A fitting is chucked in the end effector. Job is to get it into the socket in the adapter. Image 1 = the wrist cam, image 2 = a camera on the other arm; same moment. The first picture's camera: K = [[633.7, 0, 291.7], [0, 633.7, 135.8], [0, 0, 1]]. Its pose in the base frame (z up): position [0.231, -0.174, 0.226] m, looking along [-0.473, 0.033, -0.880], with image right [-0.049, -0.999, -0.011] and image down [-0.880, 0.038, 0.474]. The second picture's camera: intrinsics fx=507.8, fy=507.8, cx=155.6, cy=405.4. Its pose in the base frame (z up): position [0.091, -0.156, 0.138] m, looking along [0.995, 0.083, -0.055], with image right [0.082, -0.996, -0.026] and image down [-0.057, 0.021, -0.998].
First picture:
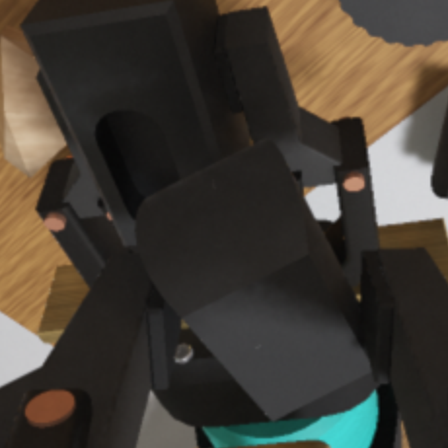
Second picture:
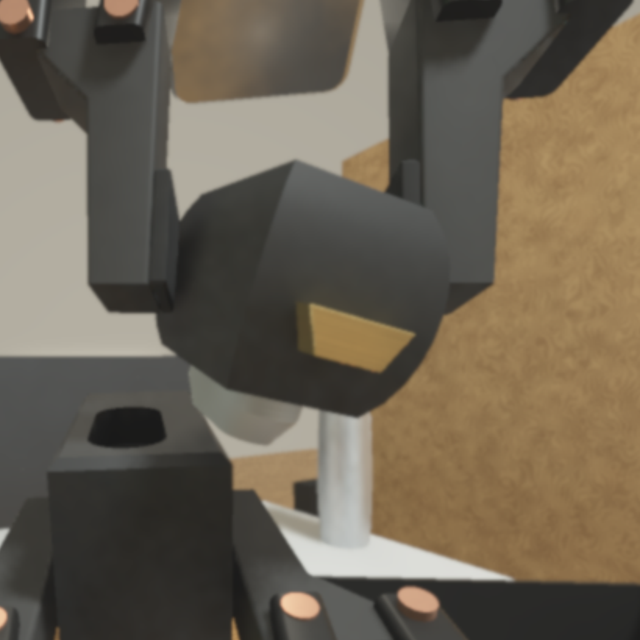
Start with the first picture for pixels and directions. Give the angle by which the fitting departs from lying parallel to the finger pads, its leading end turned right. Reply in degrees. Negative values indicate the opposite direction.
-15
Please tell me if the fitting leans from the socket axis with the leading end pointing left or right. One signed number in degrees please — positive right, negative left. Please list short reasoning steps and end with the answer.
Leading end at [237, 200]
30 mm back along its center line: [284, 335]
If it were straight, that would be at [225, 345]
The difference has a component of 56.3 px right
At about 6.96 px/mm, that's 56.3 / 6.96 = 8.1 mm
Its rear end leans asin(8.1 / 30) = 16° that way, so its leading end points left
So: -16
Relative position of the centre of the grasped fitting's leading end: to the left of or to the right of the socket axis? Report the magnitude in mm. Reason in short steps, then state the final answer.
Leading end at [237, 200], socket at [144, 174]
Gap along the axis ≈ 1.7 mm
Pushed straight in, it lands at [238, 194]
Its miss has a component of 96.0 px right
Scale that way ≈ 5.63 px/mm
Offset = 96.0 / 5.63 = 17.1 mm
So: 17.1 mm right
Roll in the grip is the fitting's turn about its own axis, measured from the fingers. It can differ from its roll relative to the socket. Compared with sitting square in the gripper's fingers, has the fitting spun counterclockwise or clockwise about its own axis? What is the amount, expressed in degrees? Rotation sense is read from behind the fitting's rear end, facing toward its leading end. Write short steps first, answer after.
Across its leading end, its midline runs from [219, 210] to [256, 191]
Square in the fingers, that would run from [217, 204] to [258, 197]
So it's rolled about 22° counterclockwise
So: 22 degrees counterclockwise
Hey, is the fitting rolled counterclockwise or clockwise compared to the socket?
Counterclockwise
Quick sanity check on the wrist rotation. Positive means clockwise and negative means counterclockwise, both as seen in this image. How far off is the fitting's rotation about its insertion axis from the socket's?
-11°
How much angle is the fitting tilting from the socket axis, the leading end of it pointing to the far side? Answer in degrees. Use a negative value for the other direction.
5
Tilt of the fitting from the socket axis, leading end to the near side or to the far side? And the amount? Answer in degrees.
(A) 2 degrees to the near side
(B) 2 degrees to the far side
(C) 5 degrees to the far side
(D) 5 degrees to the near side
C
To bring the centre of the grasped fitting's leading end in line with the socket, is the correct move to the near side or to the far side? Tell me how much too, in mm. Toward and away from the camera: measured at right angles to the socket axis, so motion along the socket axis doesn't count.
1.2 mm to the near side
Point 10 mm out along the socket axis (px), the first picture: [133, 213]
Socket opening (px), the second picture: [127, 424]
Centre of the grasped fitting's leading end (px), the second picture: [229, 421]
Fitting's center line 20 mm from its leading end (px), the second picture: [269, 288]
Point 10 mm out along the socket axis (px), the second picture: [125, 363]
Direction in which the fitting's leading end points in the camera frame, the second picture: [-0.25, 0.94, 0.22]
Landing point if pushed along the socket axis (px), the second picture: [229, 432]
